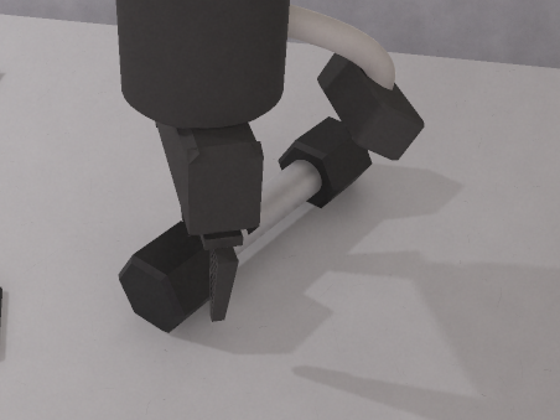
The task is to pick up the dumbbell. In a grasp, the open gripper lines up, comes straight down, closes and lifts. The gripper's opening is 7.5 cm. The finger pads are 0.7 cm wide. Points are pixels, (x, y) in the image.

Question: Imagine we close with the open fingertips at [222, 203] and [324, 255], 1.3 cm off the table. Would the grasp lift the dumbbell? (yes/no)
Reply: yes
